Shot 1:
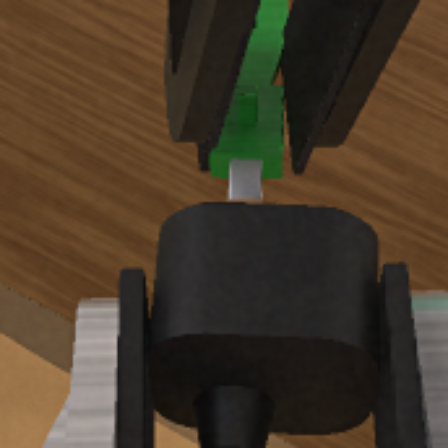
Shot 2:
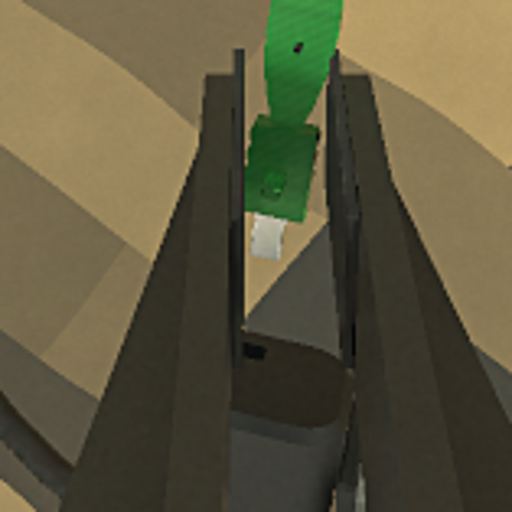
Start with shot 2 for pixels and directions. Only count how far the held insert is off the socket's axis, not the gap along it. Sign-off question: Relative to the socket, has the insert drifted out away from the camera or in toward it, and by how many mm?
Out away from the camera, 3 mm
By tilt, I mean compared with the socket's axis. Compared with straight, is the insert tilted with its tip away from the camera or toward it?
It's tilted with its tip toward the camera.
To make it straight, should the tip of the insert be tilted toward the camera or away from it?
The tip should be tilted 4° away from the camera.
